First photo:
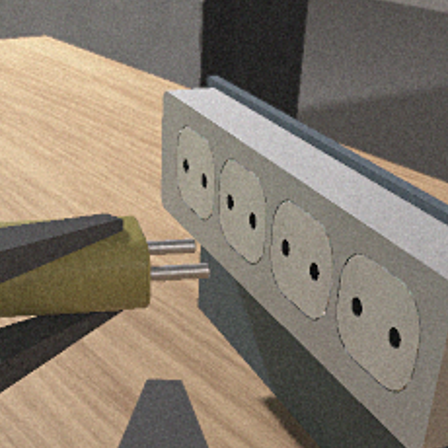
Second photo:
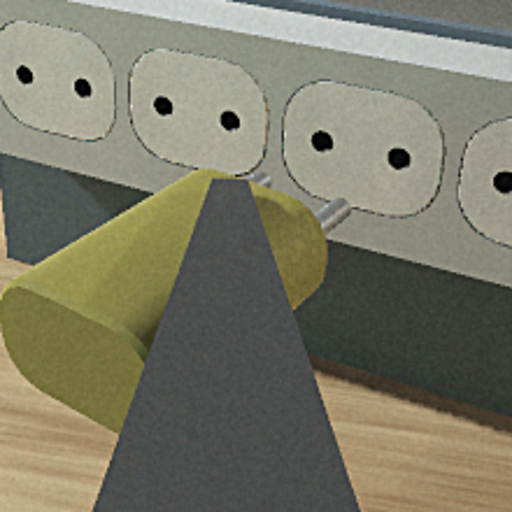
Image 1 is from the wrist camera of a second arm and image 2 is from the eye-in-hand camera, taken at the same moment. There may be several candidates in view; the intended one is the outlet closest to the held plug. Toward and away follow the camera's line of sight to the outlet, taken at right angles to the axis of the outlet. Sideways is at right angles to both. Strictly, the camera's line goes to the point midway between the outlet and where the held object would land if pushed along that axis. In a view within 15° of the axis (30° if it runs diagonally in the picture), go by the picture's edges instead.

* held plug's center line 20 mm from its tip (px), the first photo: (135, 261)
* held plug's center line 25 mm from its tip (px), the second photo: (230, 245)
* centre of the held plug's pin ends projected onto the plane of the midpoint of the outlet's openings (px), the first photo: (298, 245)
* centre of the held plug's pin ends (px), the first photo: (201, 257)
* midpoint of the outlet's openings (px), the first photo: (299, 259)
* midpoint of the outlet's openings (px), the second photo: (359, 150)
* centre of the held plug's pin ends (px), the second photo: (302, 192)
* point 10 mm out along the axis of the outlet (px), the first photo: (270, 263)
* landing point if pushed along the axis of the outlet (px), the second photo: (353, 133)
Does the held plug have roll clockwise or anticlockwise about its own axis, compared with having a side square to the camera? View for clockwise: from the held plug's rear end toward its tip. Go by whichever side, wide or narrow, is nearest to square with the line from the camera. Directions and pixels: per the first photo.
clockwise
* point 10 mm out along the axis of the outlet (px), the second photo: (345, 167)
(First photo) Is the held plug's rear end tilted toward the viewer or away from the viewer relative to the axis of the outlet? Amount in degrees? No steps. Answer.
away, 9 deg
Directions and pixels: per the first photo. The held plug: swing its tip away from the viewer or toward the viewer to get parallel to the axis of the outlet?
away
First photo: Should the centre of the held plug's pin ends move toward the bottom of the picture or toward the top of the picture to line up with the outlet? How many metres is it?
down, 0.0043 m
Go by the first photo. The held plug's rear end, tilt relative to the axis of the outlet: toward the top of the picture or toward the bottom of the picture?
up
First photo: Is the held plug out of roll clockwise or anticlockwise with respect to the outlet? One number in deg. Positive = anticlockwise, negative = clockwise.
+1
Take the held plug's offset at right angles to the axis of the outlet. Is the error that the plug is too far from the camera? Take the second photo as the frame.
No
